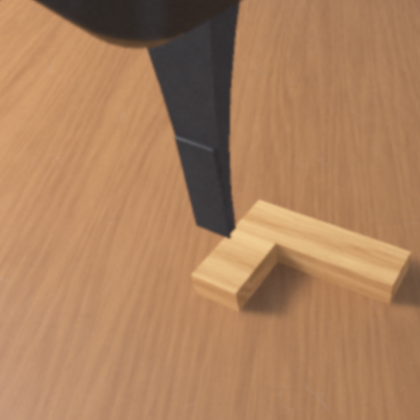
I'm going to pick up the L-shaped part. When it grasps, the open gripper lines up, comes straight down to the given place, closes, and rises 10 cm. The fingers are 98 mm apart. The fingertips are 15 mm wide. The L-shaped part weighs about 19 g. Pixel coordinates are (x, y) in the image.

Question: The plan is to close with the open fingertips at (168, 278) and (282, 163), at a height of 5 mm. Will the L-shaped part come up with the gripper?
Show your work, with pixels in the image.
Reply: Way in: clear.
Between the pads: nothing. They close 4 mm to the side of it.
Answer: No.
